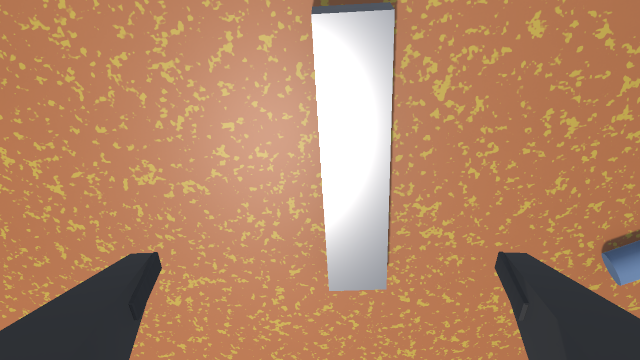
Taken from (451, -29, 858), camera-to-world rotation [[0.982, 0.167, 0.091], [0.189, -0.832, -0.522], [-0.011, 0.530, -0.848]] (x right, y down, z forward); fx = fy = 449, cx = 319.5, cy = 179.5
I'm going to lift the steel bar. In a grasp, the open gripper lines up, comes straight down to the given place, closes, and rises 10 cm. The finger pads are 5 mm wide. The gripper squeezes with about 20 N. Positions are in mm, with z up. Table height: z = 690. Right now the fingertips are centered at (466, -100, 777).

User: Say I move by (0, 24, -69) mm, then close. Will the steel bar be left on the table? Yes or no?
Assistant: Yes
